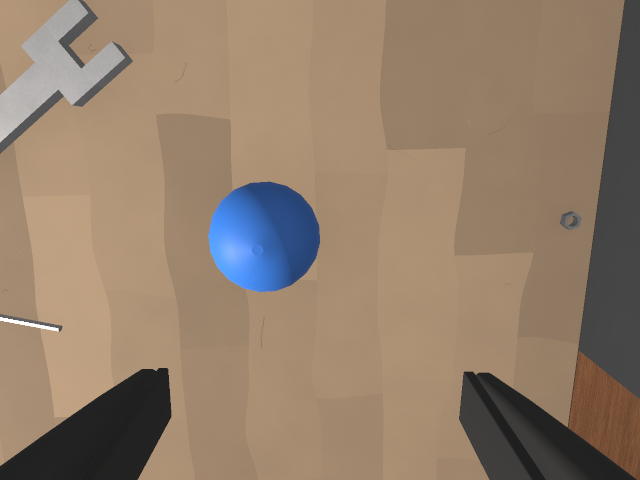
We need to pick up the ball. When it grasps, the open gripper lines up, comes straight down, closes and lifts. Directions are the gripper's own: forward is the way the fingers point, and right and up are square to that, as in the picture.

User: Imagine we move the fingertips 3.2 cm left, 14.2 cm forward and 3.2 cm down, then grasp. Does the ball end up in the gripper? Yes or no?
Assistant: No
